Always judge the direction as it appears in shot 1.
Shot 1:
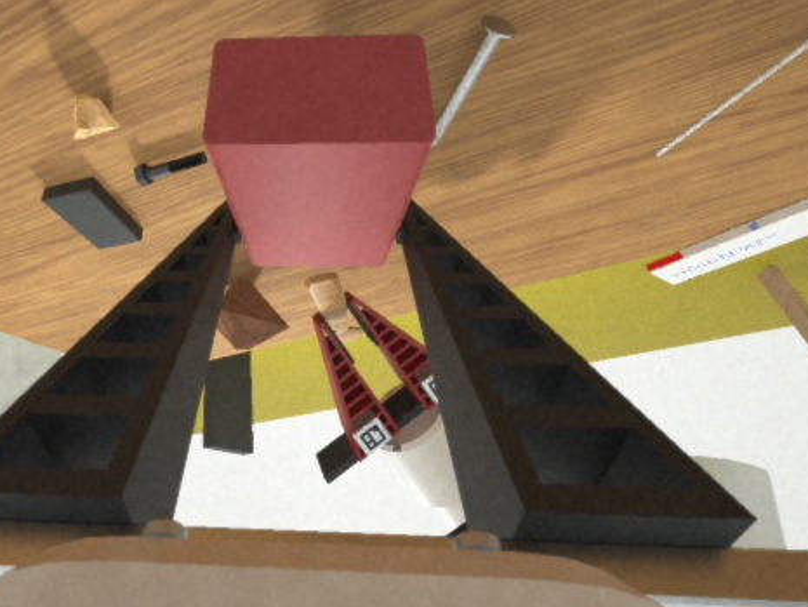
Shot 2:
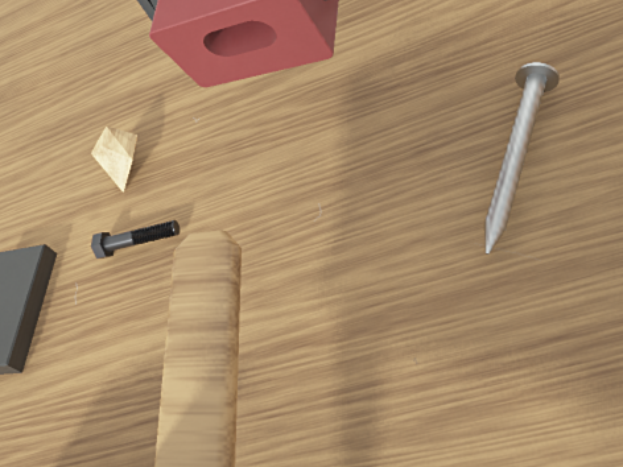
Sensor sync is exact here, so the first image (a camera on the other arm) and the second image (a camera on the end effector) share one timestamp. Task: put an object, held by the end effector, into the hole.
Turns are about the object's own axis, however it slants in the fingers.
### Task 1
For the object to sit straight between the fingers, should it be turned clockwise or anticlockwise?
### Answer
anticlockwise
